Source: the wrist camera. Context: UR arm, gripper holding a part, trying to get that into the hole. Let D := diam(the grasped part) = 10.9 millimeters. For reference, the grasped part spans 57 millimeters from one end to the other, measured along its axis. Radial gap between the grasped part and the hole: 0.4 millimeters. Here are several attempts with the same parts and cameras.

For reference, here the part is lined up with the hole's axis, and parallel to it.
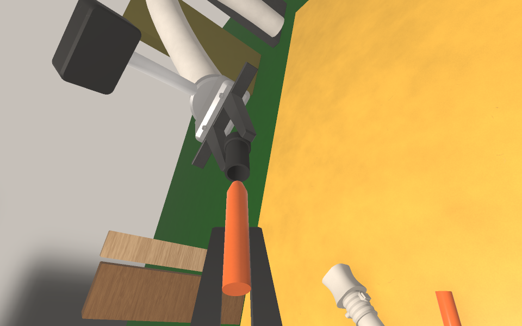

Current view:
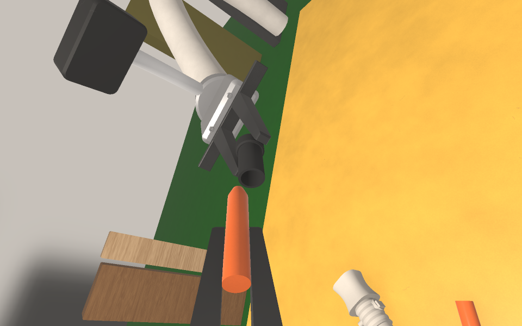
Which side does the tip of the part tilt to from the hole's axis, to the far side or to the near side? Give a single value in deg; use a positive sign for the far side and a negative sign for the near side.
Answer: 7.5
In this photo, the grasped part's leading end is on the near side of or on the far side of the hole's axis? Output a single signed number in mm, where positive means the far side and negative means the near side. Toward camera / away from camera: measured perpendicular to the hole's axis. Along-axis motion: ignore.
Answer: 8.1
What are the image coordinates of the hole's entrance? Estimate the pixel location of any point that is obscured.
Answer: (251, 178)
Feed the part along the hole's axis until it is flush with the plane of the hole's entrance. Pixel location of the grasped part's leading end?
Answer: (238, 189)
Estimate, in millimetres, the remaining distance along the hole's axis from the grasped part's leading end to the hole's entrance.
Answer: 0.6 mm

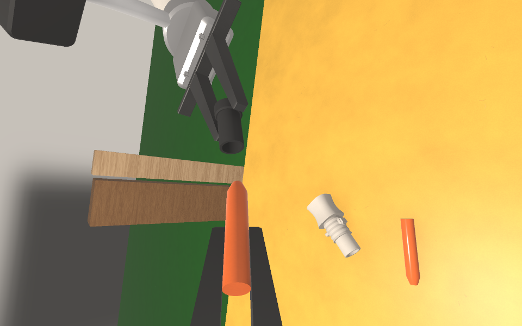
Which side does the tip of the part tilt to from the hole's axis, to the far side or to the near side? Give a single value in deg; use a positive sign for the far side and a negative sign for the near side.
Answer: 20.8
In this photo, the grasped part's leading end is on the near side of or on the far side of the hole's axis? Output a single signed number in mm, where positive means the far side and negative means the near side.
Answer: 1.5
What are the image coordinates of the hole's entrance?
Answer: (232, 147)
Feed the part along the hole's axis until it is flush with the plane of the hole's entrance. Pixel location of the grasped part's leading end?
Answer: (233, 148)
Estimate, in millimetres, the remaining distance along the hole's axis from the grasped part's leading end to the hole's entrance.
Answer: 23.8 mm

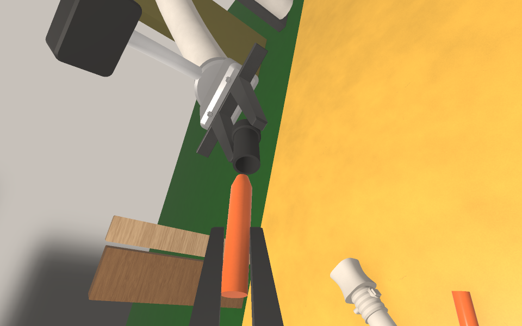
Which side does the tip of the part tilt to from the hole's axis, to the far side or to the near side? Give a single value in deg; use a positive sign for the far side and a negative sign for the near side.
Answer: -8.7
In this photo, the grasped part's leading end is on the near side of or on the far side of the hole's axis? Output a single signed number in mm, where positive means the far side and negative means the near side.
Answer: 5.8
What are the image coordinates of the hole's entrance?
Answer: (246, 164)
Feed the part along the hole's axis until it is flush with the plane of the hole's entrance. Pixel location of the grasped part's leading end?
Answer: (242, 172)
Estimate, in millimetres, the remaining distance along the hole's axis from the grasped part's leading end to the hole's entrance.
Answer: 3.6 mm

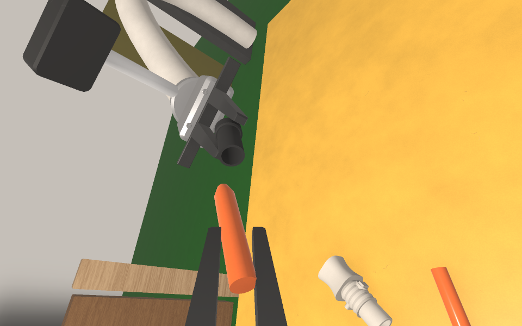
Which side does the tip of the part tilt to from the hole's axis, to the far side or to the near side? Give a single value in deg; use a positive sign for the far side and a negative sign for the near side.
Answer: -0.4
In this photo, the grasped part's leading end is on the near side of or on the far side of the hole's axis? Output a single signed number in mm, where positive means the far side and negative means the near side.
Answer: 12.4
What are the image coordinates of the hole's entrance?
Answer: (231, 156)
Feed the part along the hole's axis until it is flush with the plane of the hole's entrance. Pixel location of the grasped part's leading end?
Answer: (221, 174)
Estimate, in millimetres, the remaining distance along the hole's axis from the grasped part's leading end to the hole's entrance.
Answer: 11.8 mm

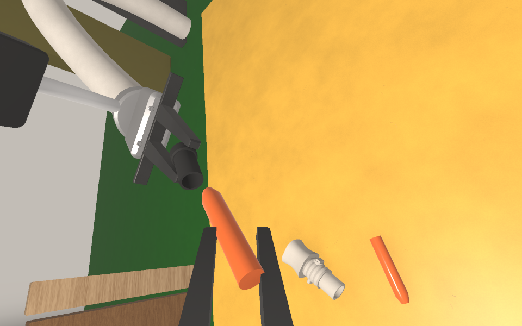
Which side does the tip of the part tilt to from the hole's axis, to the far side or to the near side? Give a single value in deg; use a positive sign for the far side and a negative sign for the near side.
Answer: 4.8
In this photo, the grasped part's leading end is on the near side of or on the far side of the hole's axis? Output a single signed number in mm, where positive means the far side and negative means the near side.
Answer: -7.2
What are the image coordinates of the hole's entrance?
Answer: (191, 181)
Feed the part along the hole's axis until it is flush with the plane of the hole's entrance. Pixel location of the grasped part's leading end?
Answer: (199, 168)
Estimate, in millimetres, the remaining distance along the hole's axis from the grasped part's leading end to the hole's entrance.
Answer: 20.5 mm

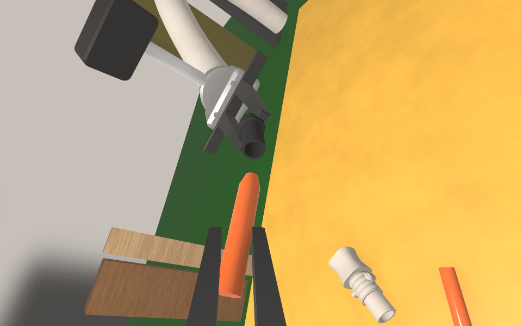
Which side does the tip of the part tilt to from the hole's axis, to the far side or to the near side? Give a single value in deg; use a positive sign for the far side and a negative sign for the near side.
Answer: -15.4
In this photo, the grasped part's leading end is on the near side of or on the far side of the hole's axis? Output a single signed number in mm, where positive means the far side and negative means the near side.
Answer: -3.1
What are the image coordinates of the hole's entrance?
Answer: (253, 149)
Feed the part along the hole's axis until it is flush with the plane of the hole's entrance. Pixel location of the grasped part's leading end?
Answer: (250, 145)
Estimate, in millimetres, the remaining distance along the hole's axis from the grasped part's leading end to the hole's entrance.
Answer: 27.3 mm

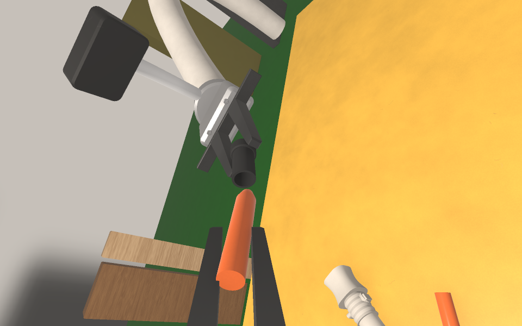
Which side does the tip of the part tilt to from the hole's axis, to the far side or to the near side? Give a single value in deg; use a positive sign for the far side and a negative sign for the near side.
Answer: 11.7
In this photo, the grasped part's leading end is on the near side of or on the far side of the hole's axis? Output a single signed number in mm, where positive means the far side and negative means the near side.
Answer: -0.5
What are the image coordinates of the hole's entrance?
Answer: (243, 179)
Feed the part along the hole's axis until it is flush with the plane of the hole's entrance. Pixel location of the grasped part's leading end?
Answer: (246, 178)
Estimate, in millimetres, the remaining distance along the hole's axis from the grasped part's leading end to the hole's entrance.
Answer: 12.4 mm
